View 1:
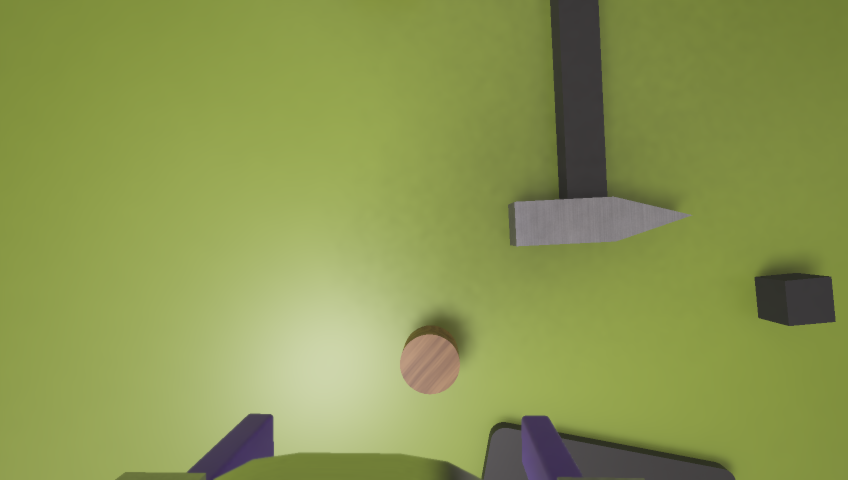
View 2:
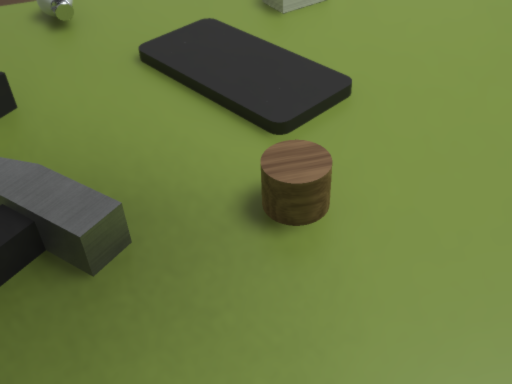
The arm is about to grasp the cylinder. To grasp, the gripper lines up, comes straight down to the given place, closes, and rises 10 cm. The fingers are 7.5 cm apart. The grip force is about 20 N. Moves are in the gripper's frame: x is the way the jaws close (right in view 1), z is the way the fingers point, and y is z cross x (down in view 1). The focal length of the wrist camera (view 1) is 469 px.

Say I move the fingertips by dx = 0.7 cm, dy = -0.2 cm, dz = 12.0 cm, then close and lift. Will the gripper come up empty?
No.

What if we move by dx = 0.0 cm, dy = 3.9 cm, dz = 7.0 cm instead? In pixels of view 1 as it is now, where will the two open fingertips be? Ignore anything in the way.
(330, 456) and (495, 458)
